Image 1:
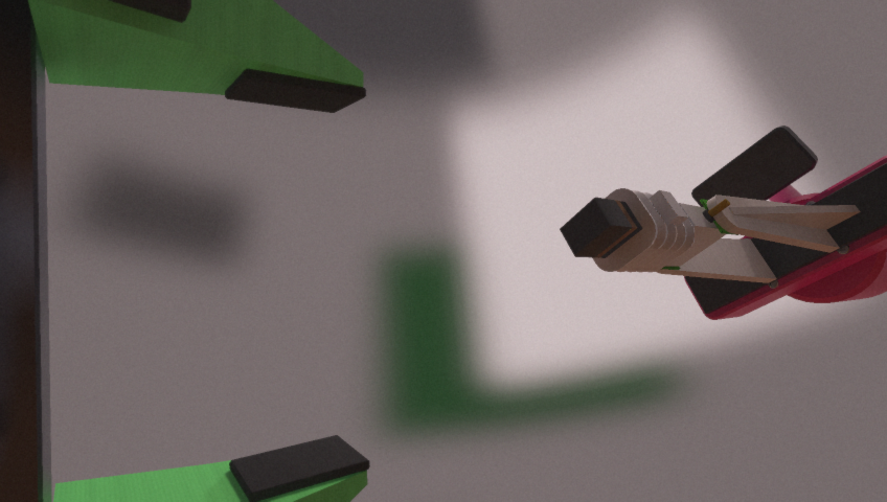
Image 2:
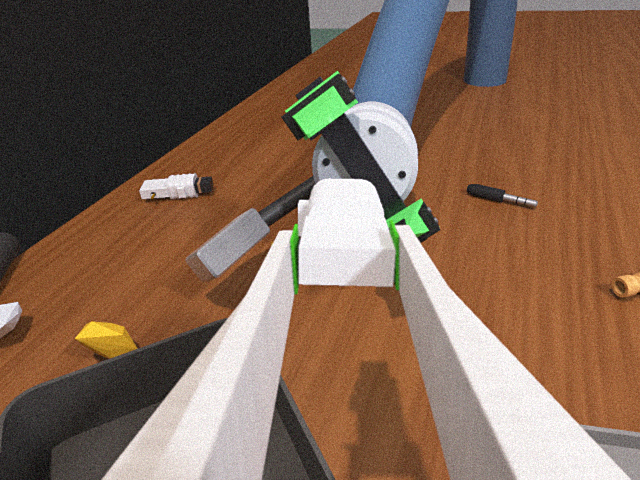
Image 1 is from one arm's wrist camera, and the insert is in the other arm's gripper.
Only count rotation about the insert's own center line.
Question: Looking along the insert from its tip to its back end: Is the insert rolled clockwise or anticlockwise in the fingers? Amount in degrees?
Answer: Anticlockwise, 4°

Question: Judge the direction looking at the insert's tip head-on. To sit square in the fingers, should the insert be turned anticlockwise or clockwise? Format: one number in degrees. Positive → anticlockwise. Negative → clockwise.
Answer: -4
